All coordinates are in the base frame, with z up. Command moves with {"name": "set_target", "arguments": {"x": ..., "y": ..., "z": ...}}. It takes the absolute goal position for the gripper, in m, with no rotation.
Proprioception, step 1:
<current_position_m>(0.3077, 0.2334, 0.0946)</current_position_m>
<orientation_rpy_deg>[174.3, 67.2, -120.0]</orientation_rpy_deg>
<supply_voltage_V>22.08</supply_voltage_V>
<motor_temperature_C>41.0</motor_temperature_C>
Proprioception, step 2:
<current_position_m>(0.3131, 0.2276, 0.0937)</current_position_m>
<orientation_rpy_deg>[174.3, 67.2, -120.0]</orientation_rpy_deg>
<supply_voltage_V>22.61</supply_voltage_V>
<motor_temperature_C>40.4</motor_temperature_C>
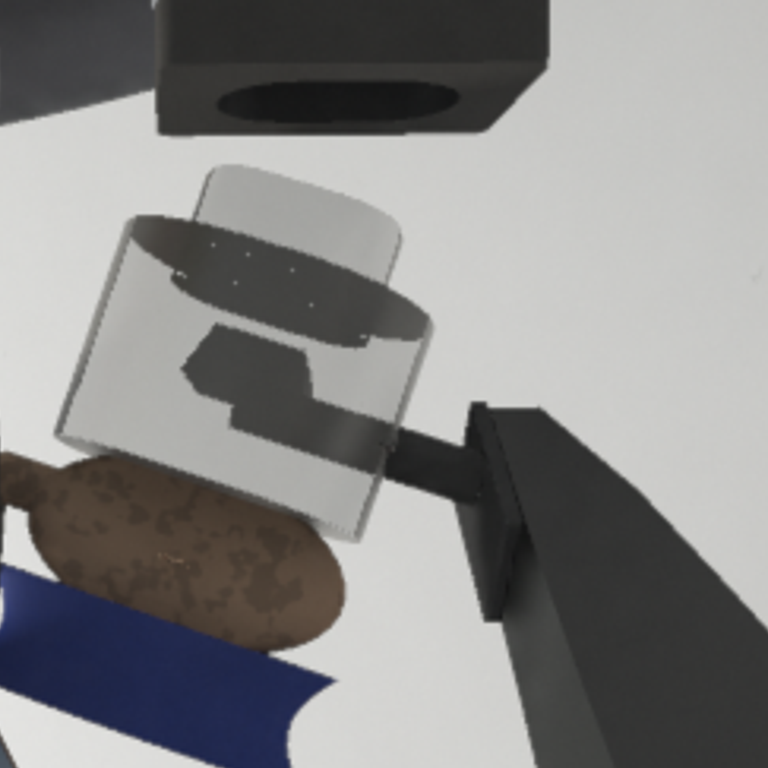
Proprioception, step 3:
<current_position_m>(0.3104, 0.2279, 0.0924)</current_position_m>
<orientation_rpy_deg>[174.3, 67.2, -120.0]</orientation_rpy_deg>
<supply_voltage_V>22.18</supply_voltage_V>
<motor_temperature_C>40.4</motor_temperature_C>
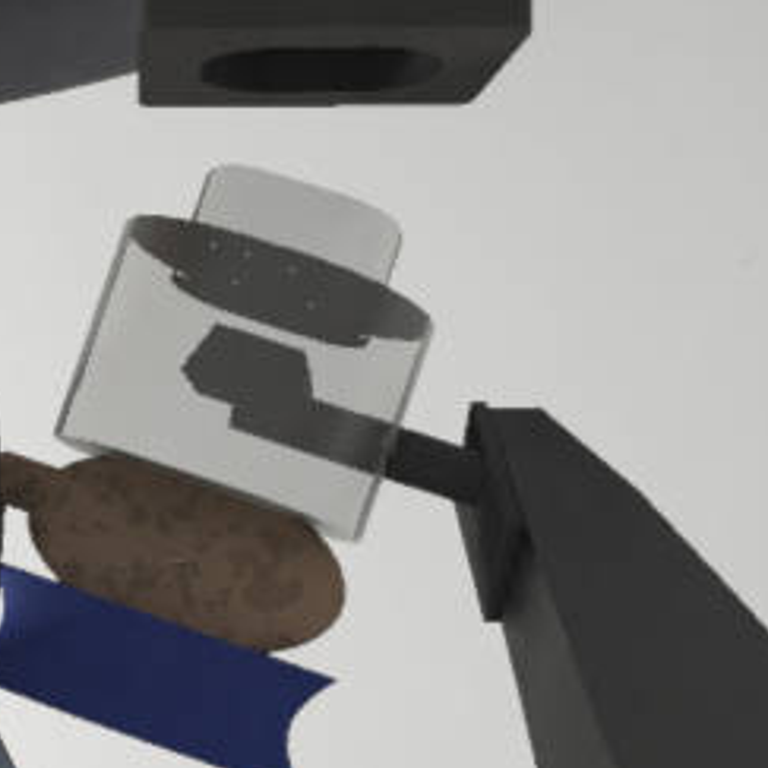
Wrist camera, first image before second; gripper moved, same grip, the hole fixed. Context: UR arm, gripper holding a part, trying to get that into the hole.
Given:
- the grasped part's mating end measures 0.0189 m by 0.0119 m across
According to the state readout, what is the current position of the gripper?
(0.3104, 0.2279, 0.0924)

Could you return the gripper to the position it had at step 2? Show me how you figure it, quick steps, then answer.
Now at (0.3104, 0.2279, 0.0924)
Move by (0.0027, -0.0003, 0.0013)
x: 0.3104 + 0.0027 = 0.3131
y: 0.2279 - 0.0003 = 0.2276
z: 0.0924 + 0.0013 = 0.0937
Answer: {"name": "set_target", "arguments": {"x": 0.3131, "y": 0.2276, "z": 0.0937}}
